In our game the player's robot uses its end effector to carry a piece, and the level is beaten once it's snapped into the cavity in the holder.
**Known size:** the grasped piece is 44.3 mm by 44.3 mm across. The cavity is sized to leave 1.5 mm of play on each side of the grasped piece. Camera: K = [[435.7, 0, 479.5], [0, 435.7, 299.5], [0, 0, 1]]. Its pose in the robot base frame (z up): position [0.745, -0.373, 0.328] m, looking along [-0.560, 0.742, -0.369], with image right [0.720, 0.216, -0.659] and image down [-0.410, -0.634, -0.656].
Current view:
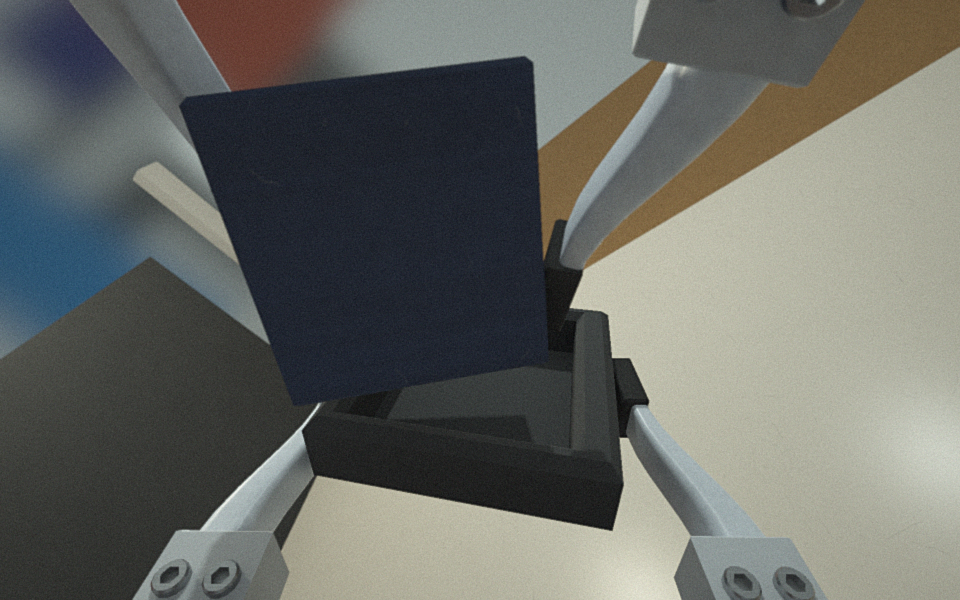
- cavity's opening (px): [478, 353]
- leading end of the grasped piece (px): [422, 326]
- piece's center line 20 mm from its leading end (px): [405, 239]
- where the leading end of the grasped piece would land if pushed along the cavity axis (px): [426, 371]
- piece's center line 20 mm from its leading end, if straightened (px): [415, 240]
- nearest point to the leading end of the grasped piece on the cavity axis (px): [478, 309]
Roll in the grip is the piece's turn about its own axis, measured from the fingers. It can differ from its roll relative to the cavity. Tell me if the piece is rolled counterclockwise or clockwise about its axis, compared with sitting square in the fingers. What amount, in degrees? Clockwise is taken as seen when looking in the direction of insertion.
19.0° counterclockwise
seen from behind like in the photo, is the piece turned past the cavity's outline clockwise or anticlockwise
anticlockwise
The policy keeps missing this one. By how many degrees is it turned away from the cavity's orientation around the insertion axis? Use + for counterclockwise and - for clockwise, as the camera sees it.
19.8°
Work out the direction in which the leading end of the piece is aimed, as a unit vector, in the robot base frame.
[-0.53, -0.21, -0.82]
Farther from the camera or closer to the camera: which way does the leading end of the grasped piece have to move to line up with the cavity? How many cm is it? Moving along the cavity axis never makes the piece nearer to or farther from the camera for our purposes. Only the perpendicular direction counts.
0.60 cm farther
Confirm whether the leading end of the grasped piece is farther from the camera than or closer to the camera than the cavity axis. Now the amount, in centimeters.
0.60 cm closer
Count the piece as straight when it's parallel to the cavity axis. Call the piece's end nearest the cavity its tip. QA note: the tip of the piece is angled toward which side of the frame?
Right
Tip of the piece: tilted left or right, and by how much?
Right by 6.1°
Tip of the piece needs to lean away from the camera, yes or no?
Yes
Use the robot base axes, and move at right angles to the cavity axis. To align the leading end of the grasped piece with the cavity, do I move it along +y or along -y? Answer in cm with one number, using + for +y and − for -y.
0.93
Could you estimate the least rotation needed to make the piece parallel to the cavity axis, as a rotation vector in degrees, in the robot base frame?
[0, 7, -2]
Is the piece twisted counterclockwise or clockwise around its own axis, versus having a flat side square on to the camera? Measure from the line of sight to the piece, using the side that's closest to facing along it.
clockwise
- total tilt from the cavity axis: 7.2°
